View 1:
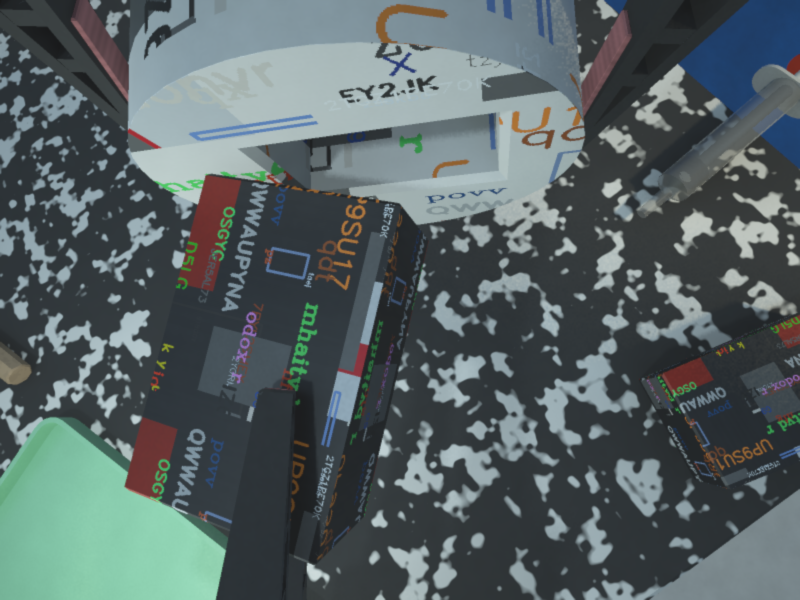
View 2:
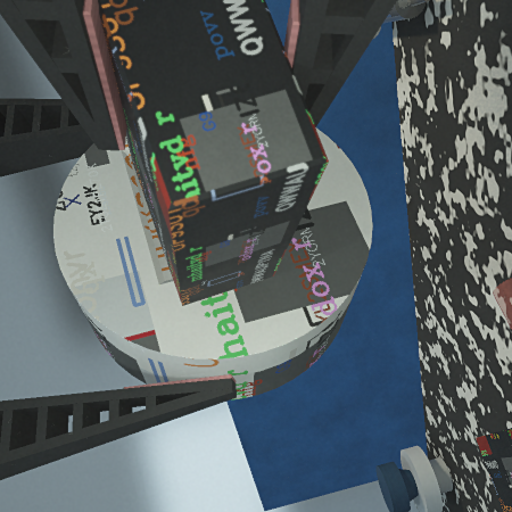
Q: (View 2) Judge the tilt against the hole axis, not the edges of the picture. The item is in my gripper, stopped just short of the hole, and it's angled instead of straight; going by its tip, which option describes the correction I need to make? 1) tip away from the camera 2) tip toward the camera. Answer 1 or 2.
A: 2
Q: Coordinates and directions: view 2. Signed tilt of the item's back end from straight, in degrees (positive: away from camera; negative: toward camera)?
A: -16°
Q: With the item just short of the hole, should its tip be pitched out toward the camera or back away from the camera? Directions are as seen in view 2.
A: Out toward the camera
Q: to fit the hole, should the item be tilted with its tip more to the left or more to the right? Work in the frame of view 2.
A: right
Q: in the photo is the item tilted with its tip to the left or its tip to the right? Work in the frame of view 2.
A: left
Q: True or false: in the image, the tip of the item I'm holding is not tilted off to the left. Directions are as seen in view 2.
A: False
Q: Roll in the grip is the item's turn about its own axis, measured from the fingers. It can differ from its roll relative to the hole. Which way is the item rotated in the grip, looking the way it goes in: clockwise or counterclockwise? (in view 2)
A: counterclockwise
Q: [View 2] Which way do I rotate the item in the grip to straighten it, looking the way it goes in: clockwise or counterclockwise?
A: clockwise
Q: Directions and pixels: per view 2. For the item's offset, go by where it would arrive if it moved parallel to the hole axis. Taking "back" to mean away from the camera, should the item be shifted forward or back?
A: back
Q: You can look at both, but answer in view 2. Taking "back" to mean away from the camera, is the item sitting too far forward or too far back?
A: too far forward
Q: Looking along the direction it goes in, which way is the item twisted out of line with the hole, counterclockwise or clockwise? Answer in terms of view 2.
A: It's twisted 3° counterclockwise out of line.
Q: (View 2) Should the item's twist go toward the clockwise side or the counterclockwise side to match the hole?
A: clockwise
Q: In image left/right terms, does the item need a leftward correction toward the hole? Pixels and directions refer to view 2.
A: Yes
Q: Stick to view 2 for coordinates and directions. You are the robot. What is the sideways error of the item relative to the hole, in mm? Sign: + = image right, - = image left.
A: +1.5 mm
